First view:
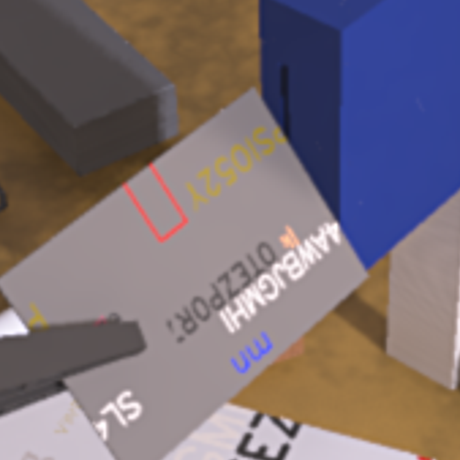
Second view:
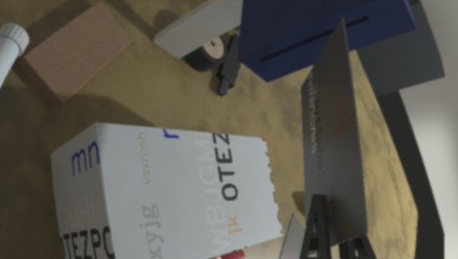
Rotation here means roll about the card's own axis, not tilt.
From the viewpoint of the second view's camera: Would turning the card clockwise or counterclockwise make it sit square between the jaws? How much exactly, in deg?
Counterclockwise, 15°
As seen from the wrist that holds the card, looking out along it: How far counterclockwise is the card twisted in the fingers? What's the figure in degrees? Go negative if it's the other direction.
-15
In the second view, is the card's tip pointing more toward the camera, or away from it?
Away
